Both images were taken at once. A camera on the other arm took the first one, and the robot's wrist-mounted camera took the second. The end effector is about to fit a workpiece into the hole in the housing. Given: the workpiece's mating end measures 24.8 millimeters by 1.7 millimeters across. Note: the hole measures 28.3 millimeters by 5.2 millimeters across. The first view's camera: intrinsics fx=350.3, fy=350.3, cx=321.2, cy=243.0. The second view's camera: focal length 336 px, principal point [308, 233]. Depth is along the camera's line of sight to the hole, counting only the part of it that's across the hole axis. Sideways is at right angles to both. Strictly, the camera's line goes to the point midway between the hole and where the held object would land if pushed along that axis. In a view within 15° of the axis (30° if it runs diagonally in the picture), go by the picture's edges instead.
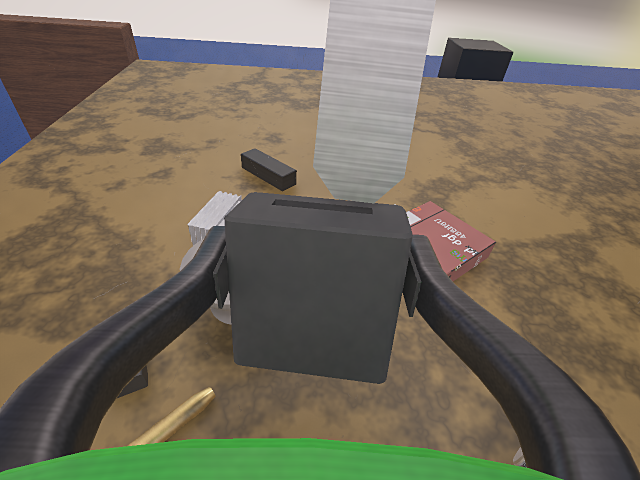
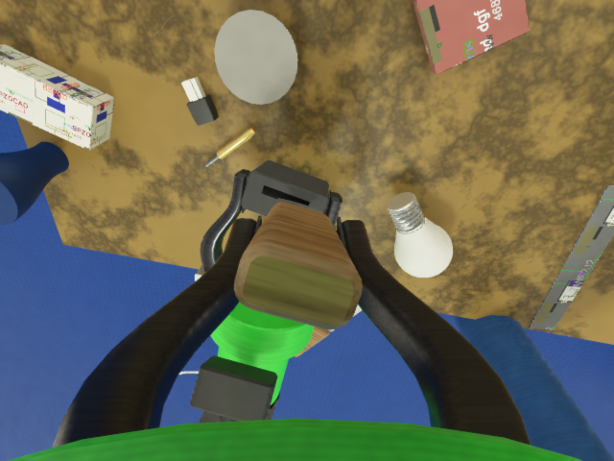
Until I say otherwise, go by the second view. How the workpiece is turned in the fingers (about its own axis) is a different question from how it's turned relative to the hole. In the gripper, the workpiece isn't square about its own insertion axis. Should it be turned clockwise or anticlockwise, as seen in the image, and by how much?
anticlockwise, 15.8°
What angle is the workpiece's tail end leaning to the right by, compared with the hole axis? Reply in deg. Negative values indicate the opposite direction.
1.4
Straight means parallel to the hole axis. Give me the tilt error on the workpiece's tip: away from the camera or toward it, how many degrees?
Away from the camera, 9.2°
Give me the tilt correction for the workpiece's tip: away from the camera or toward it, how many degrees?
Toward the camera, 9.2°
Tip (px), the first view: [354, 200]
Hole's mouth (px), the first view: [322, 206]
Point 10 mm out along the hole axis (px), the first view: [324, 171]
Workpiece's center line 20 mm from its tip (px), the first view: [364, 125]
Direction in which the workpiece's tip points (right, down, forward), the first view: [-0.11, 0.95, 0.29]
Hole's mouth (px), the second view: [285, 197]
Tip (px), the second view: [299, 204]
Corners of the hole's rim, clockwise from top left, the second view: [263, 185], [310, 201], [307, 210], [261, 193]
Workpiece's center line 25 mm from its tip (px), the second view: [299, 210]
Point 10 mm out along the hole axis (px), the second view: [283, 201]
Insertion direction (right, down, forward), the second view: [0.06, -0.33, 0.94]
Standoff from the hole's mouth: 2.5 mm
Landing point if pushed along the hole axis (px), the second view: [299, 203]
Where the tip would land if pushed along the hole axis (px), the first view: [353, 209]
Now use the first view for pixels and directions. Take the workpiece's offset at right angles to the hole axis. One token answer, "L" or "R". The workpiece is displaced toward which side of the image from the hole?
R
